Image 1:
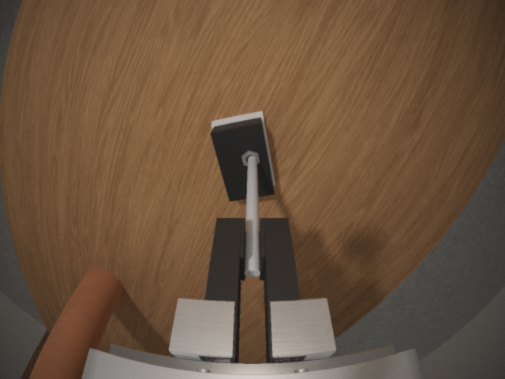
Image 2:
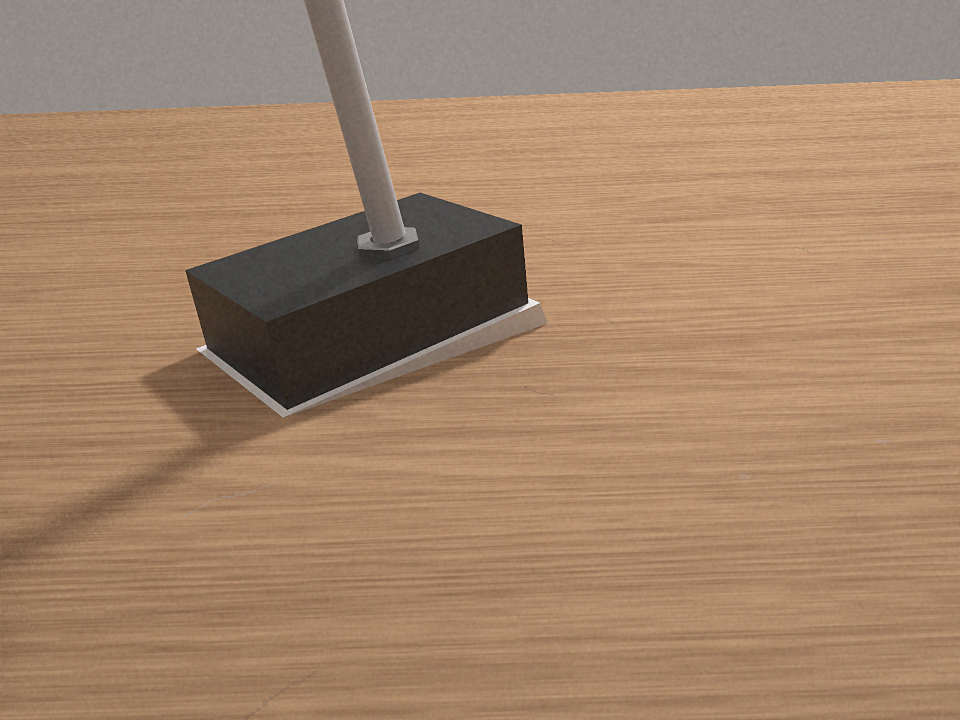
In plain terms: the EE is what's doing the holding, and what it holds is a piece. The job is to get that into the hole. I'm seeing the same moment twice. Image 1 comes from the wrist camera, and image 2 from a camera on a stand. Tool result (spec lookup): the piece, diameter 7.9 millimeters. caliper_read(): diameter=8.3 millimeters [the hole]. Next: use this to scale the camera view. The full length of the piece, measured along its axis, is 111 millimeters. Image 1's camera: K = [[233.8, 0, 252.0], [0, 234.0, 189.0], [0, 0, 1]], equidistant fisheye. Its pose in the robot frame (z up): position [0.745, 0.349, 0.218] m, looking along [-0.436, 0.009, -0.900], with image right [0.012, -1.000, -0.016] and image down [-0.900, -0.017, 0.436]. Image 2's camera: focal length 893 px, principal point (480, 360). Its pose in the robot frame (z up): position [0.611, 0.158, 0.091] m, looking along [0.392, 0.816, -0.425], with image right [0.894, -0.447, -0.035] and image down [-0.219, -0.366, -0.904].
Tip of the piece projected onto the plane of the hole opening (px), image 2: (389, 238)
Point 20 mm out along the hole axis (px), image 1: (250, 169)
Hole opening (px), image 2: (387, 236)
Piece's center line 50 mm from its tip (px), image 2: (329, 19)
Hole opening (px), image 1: (250, 159)
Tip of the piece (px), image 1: (252, 159)
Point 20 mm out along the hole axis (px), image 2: (373, 154)
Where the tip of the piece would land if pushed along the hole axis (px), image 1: (252, 159)
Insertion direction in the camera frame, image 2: [0.10, 0.88, 0.47]

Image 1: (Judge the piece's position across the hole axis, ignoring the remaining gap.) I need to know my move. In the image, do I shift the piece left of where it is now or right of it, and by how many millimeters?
Left of it, 1 mm

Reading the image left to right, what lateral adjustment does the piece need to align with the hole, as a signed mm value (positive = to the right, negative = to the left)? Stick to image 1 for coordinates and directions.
-1 mm

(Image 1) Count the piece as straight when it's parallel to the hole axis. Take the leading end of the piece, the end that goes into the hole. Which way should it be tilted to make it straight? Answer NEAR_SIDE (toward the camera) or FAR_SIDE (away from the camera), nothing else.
FAR_SIDE

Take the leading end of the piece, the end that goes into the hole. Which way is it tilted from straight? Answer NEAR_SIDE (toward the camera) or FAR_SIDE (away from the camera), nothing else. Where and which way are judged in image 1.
NEAR_SIDE
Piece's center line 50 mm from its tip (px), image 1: (252, 196)
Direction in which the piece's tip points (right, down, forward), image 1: [0.00, -0.60, 0.80]
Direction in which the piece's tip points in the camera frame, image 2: [0.20, 0.84, 0.51]
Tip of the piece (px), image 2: (389, 236)
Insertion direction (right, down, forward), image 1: [0.00, -0.51, 0.86]
